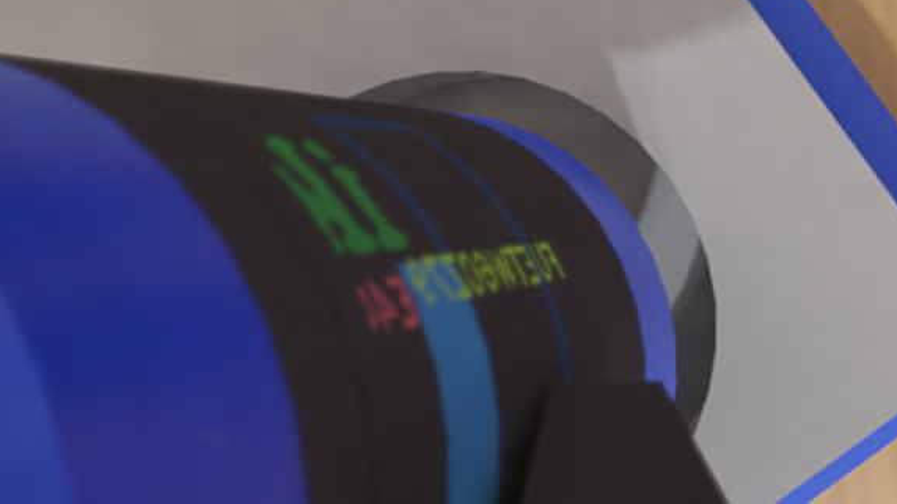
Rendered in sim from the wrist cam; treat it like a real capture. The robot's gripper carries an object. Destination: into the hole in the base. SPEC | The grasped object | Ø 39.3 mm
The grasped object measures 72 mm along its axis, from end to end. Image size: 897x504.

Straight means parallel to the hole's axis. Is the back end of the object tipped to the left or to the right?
left
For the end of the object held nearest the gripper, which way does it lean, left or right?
left
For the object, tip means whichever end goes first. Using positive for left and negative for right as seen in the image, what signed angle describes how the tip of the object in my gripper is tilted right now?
-10°
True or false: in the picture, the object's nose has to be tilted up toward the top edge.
True
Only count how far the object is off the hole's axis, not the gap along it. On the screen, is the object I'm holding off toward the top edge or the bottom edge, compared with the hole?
bottom
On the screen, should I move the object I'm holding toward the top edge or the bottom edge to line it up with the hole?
top
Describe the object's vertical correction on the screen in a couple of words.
Move it up
